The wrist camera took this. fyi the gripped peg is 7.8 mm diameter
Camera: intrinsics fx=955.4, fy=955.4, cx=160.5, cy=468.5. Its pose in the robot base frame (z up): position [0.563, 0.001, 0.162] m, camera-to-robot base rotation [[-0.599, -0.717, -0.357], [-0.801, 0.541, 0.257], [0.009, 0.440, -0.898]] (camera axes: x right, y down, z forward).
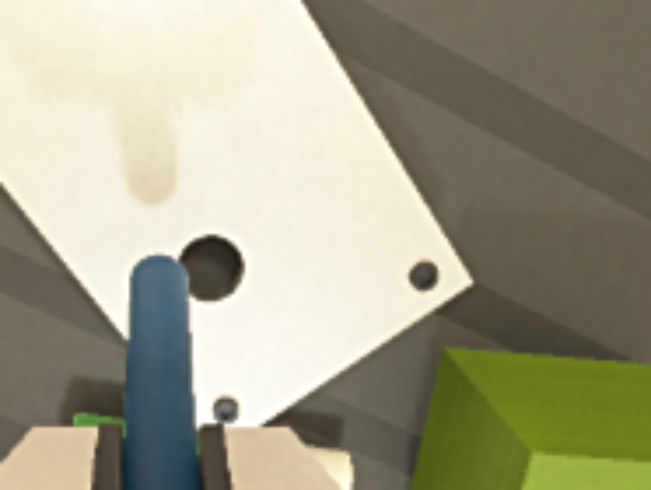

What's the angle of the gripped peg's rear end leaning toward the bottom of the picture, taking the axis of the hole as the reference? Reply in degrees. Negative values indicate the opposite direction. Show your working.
Tip at [159, 278]
30 mm back along its center line: [160, 415]
If it were straight, that would be at [161, 354]
The difference has a component of 64.3 px toward the bottom of the picture
At about 8.84 px/mm, that's 64.3 / 8.84 = 7.3 mm
Its rear end leans asin(7.3 / 30) = 14° that way, so its tip points toward the top of the picture
Final answer: 14
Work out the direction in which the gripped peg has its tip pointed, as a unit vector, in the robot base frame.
[0.19, -0.15, -0.97]
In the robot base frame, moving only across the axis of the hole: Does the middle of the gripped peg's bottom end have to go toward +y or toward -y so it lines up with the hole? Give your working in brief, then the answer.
Move to the right ≈ 7.9 mm, along [-0.60, -0.80, 0.00]
Move toward the bottom of the picture ≈ 3.3 mm, along [-0.80, 0.60, 0.00]
y: 7.9 × -0.8 + 3.3 × 0.6 = -4.3 mm
Final answer: -y
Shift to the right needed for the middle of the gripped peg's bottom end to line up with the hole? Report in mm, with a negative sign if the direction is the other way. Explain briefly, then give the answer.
Tip at [159, 278], hole at [210, 269]
Gap along the axis ≈ 17.9 mm
Pushed straight in, it lands at [158, 247]
Its miss has a component of 52.6 px to the left
Scale that way ≈ 6.68 px/mm
Offset = 52.6 / 6.68 = 7.9 mm
Final answer: 7.9
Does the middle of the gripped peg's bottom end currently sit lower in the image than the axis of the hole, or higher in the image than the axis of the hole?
higher
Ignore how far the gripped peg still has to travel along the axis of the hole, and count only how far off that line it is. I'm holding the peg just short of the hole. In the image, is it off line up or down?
up
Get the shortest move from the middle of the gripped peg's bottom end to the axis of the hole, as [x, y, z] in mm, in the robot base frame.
[-7.4, -4.3, 0.0]
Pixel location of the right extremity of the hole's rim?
[244, 269]
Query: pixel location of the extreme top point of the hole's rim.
[211, 234]
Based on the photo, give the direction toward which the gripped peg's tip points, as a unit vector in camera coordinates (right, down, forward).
[-0.01, -0.64, 0.76]
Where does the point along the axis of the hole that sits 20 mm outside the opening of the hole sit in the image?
[219, 307]
